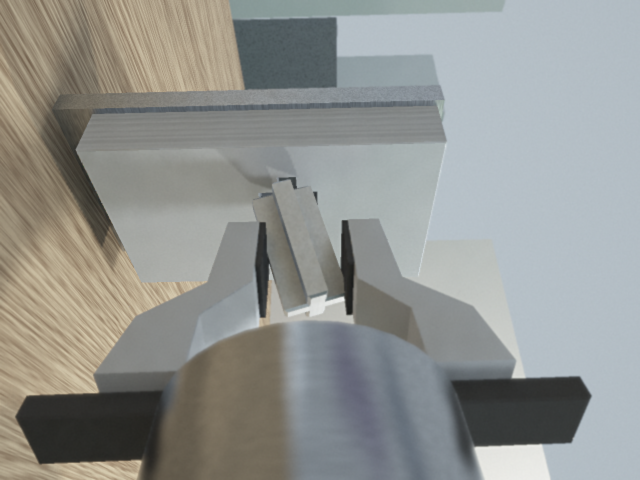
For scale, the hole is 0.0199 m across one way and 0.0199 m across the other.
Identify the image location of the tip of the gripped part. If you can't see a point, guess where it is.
(281,195)
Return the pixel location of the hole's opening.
(288,198)
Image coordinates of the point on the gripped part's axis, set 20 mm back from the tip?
(298,249)
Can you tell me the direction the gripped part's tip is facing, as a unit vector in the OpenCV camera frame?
[-0.30, -0.87, 0.39]
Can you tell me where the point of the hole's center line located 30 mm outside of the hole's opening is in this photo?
(285,269)
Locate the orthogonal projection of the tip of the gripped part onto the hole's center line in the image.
(287,210)
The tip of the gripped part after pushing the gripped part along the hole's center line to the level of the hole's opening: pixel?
(281,184)
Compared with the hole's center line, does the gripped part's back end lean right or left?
Right
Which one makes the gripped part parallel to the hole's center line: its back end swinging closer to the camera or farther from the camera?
Closer
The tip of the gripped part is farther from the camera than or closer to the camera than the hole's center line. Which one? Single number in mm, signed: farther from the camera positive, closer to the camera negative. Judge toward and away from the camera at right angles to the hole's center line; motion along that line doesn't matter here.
-7
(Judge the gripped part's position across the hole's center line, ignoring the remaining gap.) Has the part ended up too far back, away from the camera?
No
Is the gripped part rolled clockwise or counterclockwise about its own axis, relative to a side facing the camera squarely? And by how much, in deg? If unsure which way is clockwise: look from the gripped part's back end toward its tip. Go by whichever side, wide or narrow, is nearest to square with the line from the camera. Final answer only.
7.9° clockwise
